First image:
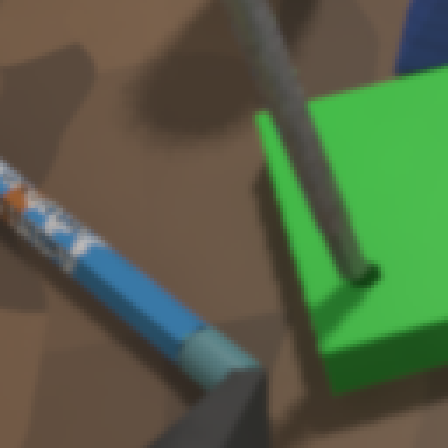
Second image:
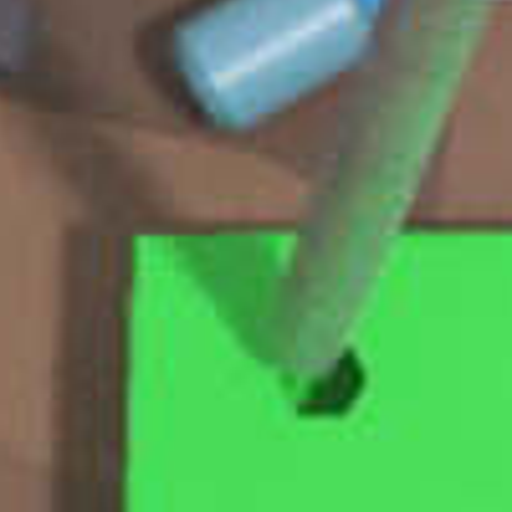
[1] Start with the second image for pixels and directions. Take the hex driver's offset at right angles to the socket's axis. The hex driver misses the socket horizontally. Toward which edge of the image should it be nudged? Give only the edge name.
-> right
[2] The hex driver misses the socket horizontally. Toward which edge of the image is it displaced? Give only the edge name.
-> left
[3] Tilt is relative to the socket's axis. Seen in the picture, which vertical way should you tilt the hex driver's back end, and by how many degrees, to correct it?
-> Down, 7°
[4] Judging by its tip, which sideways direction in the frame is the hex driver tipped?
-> Left
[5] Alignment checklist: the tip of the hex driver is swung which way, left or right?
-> left
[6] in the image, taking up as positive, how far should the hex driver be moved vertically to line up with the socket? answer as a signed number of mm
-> -2 mm
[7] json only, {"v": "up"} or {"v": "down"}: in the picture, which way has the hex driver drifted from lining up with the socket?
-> {"v": "up"}
